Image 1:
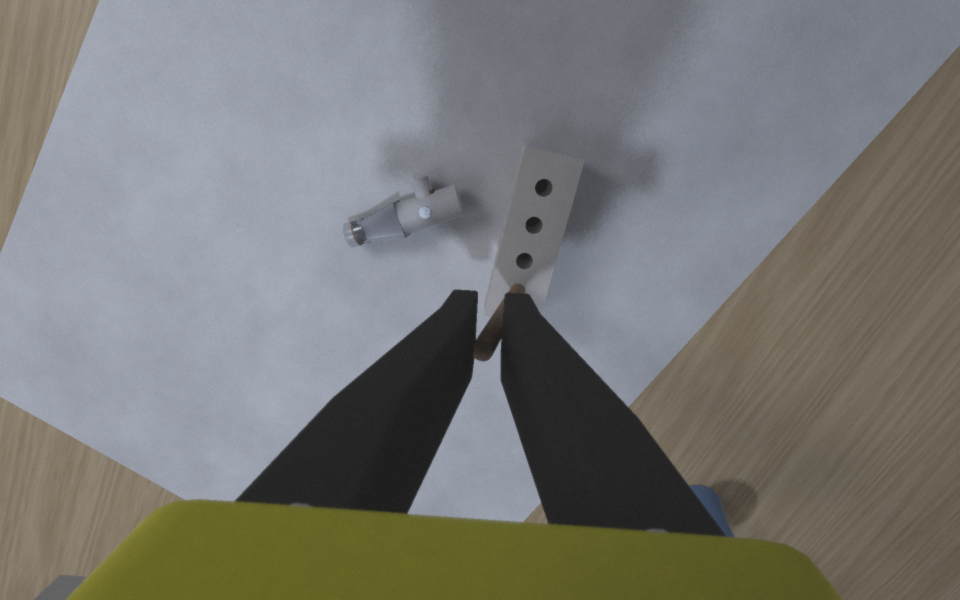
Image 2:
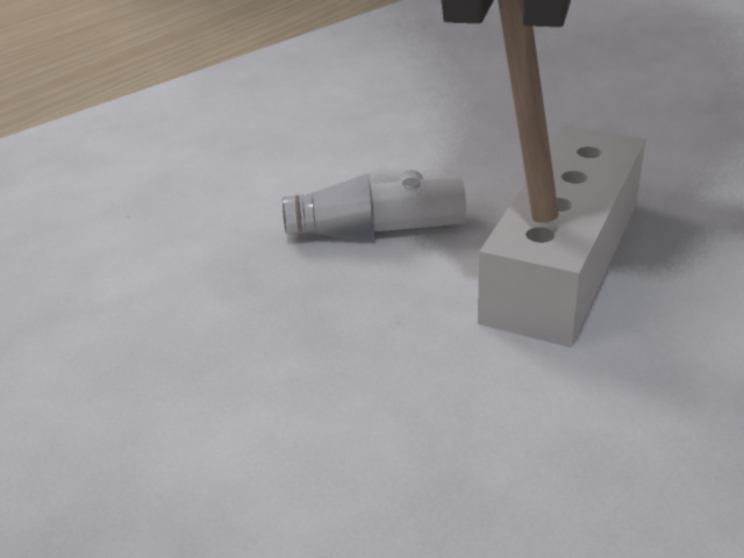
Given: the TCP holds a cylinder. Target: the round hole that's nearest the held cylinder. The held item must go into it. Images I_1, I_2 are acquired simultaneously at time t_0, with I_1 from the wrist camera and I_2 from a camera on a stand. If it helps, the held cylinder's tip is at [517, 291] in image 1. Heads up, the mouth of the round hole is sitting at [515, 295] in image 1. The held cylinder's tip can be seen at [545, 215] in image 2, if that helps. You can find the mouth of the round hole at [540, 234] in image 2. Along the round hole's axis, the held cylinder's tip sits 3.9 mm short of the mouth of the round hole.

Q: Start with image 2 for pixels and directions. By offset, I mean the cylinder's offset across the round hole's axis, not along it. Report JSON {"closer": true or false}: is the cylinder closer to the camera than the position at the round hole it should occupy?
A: {"closer": false}
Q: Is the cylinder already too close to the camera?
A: No
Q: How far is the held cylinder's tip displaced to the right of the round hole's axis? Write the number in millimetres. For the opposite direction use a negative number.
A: 1
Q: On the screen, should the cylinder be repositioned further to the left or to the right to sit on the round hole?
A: It should be repositioned further to the left.
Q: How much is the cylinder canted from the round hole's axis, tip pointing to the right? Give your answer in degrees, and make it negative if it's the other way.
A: 10.8
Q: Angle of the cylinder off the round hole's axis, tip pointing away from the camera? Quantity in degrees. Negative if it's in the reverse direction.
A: -1.0
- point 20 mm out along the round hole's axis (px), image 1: [516, 309]
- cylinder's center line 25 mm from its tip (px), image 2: [532, 126]
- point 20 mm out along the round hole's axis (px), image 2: [545, 165]
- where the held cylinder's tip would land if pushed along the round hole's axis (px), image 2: [544, 228]
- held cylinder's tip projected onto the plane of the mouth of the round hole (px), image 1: [517, 288]
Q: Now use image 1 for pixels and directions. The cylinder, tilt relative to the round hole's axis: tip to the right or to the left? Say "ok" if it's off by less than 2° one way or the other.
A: right
